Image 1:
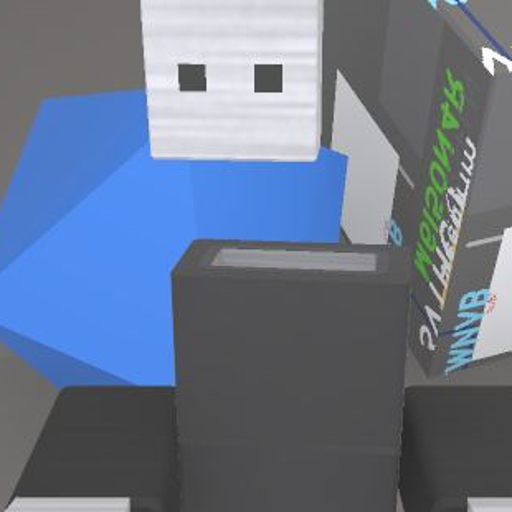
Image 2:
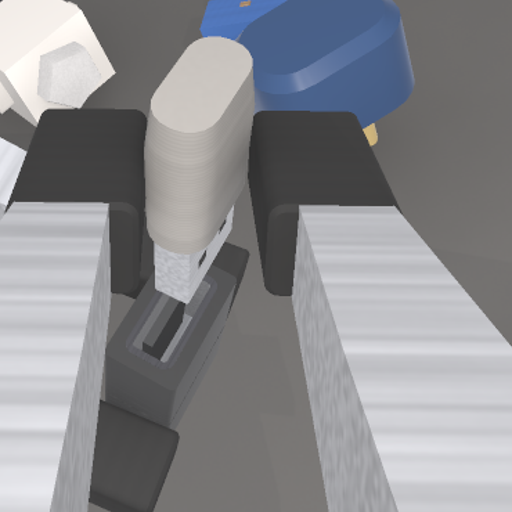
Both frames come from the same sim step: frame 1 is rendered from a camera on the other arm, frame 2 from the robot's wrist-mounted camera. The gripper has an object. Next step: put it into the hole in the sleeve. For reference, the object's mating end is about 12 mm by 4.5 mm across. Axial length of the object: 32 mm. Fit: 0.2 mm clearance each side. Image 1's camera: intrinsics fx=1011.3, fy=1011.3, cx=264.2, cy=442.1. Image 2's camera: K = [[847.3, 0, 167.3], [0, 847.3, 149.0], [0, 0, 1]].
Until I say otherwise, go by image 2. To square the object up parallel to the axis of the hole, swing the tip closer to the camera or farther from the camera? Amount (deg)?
farther, 1°

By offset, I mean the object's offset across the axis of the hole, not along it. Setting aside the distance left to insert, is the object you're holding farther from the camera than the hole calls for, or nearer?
Farther

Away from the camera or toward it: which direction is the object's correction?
Toward the camera.

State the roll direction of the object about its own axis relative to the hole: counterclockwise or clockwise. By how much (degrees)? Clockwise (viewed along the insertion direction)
0°

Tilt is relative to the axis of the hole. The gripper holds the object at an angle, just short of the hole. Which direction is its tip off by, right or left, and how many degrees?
Right, 3 degrees

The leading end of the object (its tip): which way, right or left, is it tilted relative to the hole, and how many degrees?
Right, 3°

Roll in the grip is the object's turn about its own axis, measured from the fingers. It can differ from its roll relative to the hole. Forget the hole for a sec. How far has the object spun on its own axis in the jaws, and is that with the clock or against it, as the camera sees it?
27 degrees with the clock

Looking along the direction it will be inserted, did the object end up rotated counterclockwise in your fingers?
No
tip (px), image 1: (237,153)
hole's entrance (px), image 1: (295,259)
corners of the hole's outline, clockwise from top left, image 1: (220,248), (377,253), (375,272), (210,266)
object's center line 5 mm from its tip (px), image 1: (235,82)
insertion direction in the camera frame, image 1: [0.00, 0.89, 0.45]
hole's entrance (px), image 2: (172,314)
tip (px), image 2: (194,258)
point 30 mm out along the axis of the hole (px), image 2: (190,184)
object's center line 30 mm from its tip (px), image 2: (202,96)
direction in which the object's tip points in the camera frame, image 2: [0.00, 0.61, 0.79]
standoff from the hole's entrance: 8 mm
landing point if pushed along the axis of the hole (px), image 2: (189,287)
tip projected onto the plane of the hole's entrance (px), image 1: (238,257)
